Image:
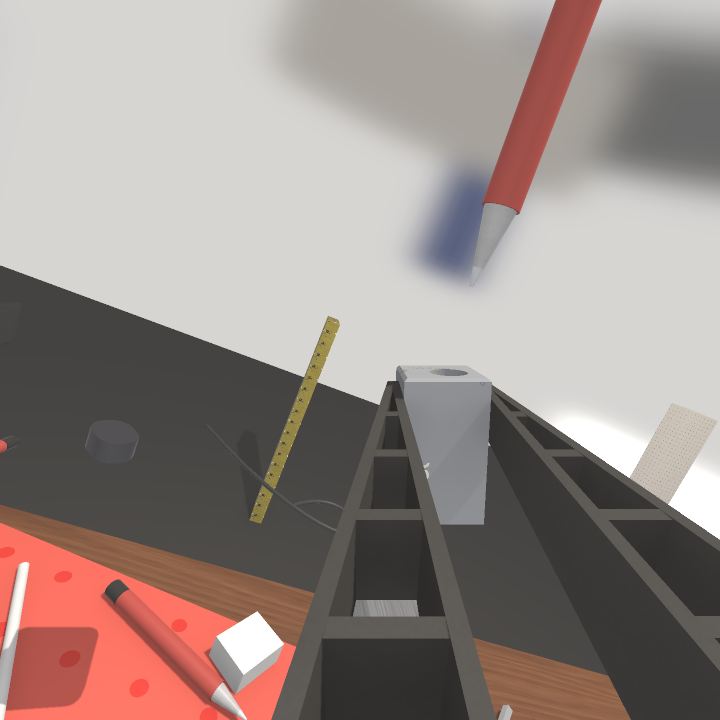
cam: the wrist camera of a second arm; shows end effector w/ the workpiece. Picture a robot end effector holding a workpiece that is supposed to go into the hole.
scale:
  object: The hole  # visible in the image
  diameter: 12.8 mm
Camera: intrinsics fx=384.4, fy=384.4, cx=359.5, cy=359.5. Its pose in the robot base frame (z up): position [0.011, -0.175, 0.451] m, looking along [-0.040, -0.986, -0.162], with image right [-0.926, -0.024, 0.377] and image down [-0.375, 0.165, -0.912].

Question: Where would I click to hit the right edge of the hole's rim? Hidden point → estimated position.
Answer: (467, 373)
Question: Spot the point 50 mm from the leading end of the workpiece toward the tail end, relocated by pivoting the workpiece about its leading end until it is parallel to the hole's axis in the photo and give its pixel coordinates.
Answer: (478, 124)
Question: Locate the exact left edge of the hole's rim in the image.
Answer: (429, 371)
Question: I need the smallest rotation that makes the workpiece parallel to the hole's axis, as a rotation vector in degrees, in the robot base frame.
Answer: [5, 17, -2]
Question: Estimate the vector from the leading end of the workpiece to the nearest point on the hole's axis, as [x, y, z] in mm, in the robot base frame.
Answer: [6.2, 1.1, -2.5]
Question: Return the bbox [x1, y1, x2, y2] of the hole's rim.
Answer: [429, 369, 467, 376]
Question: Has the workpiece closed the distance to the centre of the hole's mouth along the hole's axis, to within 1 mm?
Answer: No
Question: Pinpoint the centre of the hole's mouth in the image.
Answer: (448, 372)
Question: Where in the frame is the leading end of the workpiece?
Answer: (471, 286)
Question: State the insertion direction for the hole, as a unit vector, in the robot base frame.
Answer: [-0.37, 0.01, -0.93]
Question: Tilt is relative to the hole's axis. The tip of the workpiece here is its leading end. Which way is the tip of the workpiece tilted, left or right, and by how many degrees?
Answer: Left, 18 degrees
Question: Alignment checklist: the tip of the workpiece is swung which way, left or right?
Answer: left
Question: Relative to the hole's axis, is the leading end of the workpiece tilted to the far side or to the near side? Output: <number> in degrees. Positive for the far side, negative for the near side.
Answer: 1
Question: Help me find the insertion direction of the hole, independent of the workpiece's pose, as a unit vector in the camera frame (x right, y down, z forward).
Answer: [0.00, 0.99, 0.15]
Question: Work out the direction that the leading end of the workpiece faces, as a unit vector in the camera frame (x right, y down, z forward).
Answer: [-0.29, 0.93, 0.24]
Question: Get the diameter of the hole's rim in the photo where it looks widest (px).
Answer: 38 px
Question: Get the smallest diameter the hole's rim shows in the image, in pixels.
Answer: 7 px
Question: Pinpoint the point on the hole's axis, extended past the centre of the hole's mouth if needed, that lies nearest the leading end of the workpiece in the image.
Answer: (451, 286)
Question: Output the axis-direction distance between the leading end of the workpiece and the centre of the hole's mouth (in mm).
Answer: 28.9 mm
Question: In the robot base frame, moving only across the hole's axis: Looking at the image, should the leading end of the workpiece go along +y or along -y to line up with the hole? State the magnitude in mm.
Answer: +y, 1.1 mm
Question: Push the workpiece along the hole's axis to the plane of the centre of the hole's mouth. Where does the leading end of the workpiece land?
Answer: (467, 371)
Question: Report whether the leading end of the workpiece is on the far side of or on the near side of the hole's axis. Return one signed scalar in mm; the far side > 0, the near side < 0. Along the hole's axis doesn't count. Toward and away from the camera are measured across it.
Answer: 2.6
